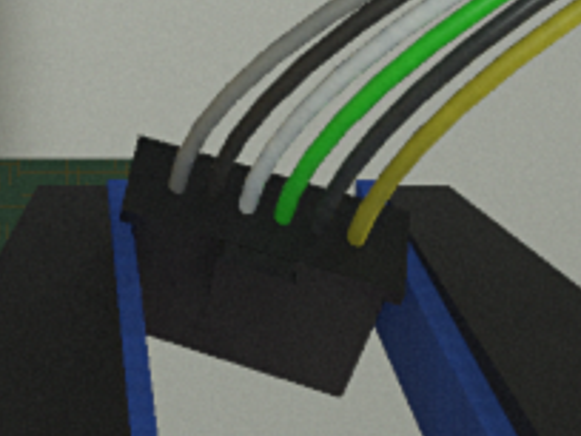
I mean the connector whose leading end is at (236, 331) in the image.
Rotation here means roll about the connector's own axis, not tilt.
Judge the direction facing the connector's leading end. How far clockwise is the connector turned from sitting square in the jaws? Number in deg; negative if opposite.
-16.5

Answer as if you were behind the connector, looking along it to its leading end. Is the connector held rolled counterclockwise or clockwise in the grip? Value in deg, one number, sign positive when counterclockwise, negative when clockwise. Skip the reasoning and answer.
-16.5

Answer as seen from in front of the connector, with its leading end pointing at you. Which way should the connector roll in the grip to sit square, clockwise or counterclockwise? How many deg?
16.5° clockwise
